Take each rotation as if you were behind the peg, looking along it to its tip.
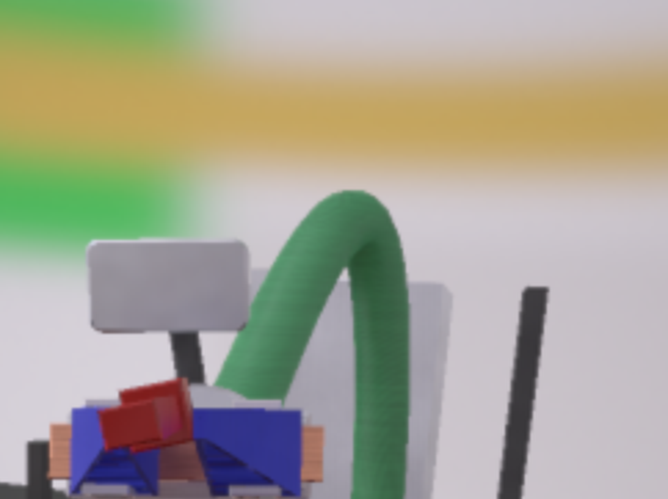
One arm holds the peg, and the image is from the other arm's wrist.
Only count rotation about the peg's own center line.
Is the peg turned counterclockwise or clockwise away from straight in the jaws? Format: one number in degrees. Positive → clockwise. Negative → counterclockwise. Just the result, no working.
12
